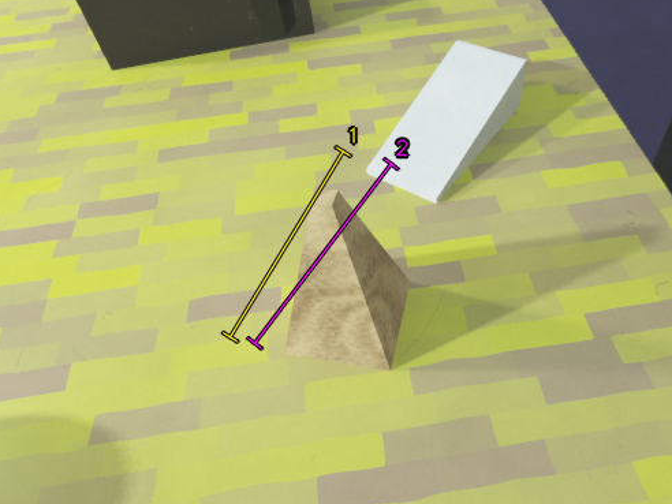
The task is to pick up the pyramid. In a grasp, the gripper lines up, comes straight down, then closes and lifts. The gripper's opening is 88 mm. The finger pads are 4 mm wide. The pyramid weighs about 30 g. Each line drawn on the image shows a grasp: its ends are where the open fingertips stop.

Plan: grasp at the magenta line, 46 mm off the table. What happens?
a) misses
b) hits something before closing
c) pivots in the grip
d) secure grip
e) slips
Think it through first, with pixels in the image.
Open fingertips: [254, 343] and [391, 163]
Way in: clear.
The fingers overlap it by 22 mm from their tips.
Width at the pads: 19 mm
Once gripped, the pads press on it about 20° from head-on.
Weight: about 30 g
Center of mass: [343, 287], 1 mm horizontally from the middle of where it's gripped
The pads can hold that.
Answer: d
